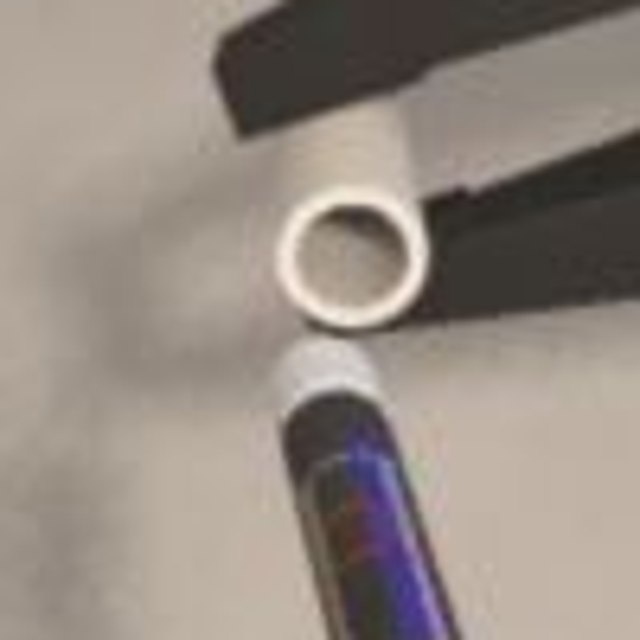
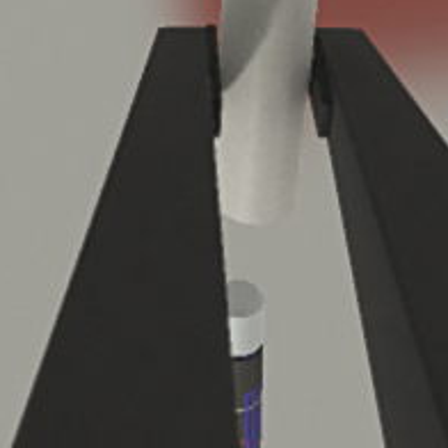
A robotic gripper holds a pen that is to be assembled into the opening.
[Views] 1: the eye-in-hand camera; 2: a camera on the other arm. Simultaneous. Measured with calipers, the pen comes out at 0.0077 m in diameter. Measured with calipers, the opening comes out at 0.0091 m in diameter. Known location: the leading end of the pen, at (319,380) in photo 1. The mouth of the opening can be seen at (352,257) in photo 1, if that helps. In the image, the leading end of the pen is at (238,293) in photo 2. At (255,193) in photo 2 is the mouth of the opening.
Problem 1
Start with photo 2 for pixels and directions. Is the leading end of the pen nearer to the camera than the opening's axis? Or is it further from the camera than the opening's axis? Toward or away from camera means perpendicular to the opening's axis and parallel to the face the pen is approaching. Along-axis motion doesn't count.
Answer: Further

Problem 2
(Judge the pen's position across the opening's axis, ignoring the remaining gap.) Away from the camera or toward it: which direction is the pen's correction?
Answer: Toward the camera.

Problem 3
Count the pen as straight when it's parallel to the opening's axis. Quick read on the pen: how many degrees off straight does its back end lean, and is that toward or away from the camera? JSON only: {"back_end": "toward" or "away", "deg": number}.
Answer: {"back_end": "toward", "deg": 4}

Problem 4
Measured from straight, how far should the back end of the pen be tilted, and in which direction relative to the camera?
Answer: 4°, away from the camera
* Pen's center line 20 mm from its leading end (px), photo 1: (358,513)
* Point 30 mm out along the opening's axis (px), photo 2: (243,348)
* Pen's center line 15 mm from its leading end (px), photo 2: (238,369)
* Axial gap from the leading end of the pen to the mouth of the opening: 22.3 mm
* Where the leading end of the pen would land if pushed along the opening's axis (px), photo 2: (246,176)
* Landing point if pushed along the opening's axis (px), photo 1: (308,260)
